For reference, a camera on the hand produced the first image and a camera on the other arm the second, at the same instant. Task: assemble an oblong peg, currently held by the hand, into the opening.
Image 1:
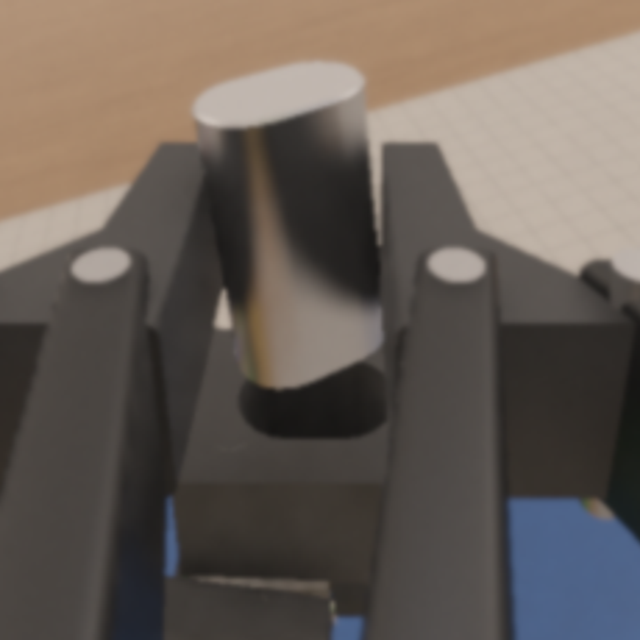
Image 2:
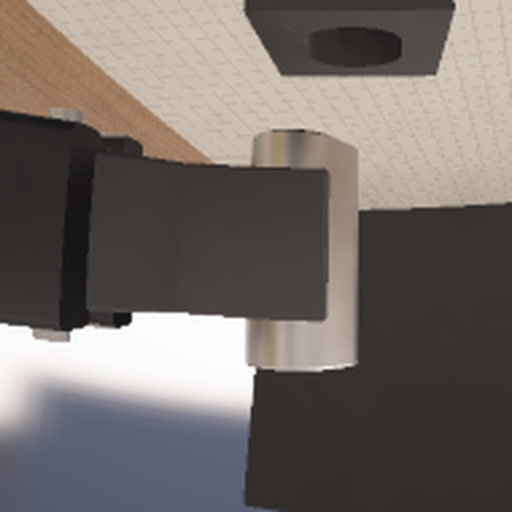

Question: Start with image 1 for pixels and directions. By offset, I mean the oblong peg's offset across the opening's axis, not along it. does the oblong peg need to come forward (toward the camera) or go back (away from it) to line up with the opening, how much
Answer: back, 7 mm
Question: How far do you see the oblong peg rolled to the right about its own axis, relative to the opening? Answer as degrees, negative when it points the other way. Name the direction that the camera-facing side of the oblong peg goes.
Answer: 28
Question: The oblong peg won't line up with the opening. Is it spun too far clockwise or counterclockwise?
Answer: It's spun 28° too far counterclockwise.
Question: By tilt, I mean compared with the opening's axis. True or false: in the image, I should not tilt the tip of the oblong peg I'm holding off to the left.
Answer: False
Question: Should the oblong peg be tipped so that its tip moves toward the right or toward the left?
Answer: Its tip should move toward the left.
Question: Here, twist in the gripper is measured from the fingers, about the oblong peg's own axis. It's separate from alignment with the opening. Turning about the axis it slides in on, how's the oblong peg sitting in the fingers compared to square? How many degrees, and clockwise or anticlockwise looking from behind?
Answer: 28 degrees anticlockwise
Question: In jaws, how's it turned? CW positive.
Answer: -28°
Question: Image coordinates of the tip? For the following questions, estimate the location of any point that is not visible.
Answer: (313, 342)
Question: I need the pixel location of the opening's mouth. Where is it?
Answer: (316, 396)
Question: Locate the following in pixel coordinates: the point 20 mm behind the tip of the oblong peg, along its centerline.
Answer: (294, 200)
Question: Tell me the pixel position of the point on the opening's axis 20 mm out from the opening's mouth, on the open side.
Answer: (314, 275)
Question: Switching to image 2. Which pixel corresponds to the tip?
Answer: (306, 144)
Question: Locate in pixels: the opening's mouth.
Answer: (354, 49)
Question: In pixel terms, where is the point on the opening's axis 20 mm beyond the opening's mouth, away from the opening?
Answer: (352, 175)
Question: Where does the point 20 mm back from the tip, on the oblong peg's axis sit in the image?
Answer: (303, 274)
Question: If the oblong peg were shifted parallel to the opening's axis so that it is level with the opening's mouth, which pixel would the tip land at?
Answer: (309, 49)
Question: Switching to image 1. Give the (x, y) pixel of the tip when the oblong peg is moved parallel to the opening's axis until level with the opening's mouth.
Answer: (315, 436)
